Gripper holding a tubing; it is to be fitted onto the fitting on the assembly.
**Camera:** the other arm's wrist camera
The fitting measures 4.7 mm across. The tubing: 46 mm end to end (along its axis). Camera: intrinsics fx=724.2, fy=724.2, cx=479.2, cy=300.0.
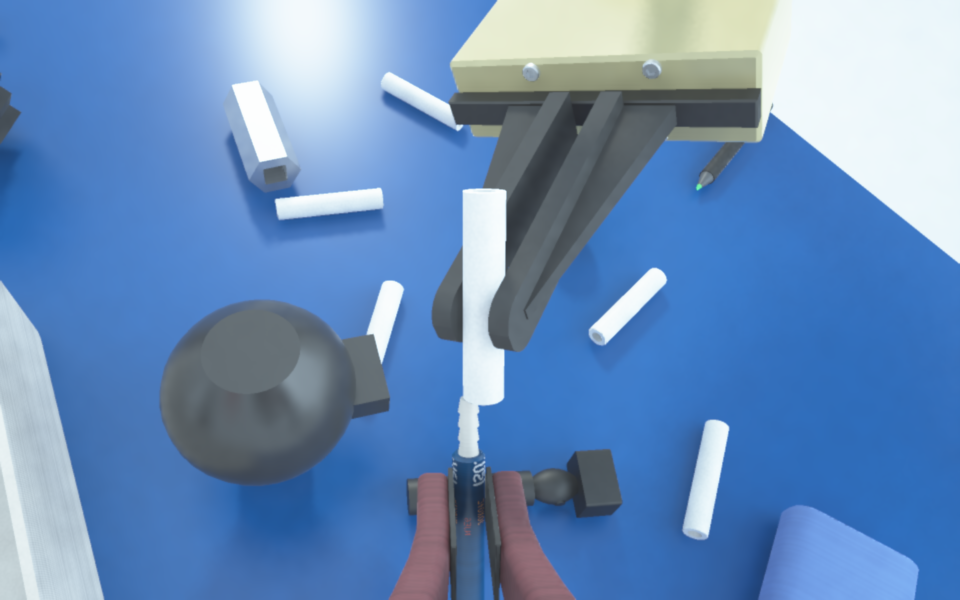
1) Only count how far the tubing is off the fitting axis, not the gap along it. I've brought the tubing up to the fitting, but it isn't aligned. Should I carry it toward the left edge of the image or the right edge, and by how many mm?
The left edge, 3.3 mm
